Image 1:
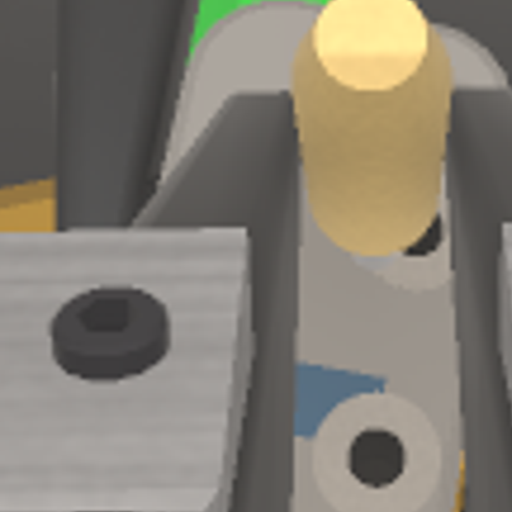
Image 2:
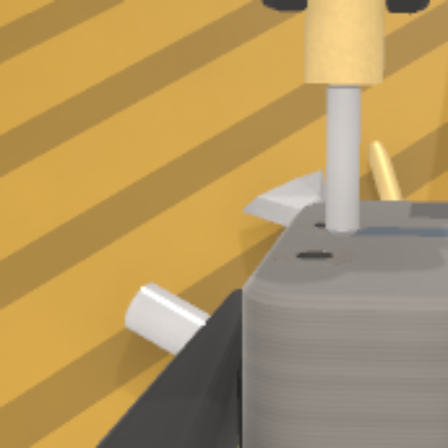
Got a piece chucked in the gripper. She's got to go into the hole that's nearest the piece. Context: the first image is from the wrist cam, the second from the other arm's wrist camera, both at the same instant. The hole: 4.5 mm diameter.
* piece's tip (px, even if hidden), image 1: (374, 246)
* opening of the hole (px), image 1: (416, 229)
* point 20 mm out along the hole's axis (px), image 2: (314, 85)
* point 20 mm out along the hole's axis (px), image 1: (423, 159)
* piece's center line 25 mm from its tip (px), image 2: (344, 23)
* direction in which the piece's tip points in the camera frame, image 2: [-0.01, 1.00, 0.04]
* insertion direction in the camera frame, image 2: [-0.01, 1.00, 0.07]
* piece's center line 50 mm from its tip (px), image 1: (371, 46)
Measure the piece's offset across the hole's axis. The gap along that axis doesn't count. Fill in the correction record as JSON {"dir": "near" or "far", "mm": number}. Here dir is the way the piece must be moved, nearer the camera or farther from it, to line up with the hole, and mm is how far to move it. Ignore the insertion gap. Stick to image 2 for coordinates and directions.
{"dir": "near", "mm": 2.2}
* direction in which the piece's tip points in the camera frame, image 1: [0.01, 0.38, 0.93]
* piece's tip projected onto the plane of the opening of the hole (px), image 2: (342, 251)
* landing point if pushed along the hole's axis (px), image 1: (374, 253)
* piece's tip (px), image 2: (342, 233)
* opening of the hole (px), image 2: (314, 255)
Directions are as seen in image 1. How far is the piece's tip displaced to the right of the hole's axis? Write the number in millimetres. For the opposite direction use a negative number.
-3.4
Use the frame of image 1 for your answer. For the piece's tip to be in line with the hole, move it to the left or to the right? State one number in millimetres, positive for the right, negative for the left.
3.4
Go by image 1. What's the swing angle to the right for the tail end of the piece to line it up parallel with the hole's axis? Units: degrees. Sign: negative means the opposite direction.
1
